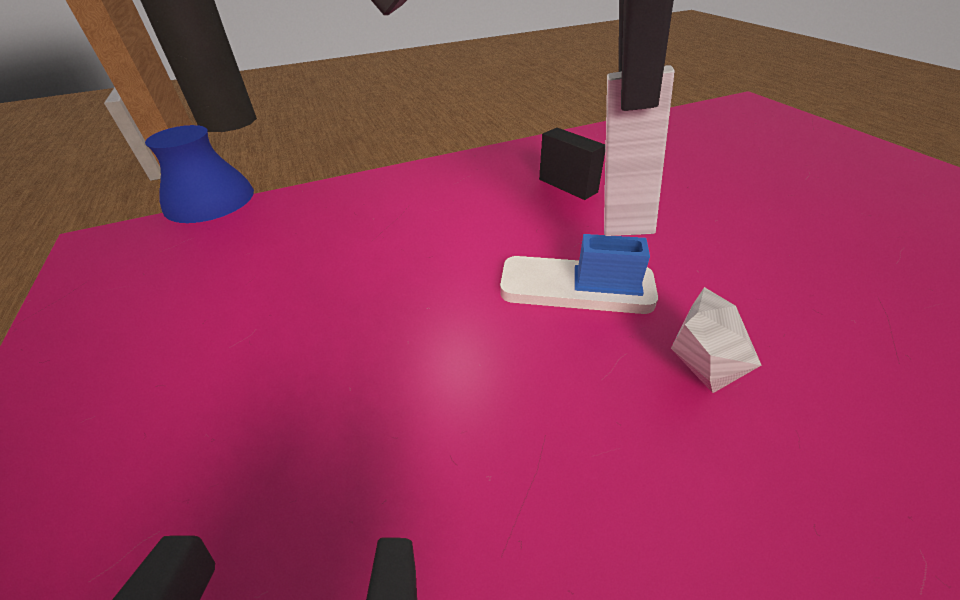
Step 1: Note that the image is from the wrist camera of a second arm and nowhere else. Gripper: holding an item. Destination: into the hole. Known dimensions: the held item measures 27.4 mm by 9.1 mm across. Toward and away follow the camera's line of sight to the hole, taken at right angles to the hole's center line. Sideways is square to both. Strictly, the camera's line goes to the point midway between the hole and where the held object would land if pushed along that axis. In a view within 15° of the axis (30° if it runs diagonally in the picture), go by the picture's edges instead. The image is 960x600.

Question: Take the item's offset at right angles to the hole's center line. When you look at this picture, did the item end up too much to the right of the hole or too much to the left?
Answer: right

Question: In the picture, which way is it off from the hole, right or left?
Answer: right

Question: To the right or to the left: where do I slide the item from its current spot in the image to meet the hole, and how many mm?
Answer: To the left, 6 mm

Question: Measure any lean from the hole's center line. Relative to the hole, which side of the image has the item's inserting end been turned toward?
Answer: Right

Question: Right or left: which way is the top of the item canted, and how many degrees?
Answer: Left, 8 degrees

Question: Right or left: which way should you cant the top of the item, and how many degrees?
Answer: Right, 8 degrees
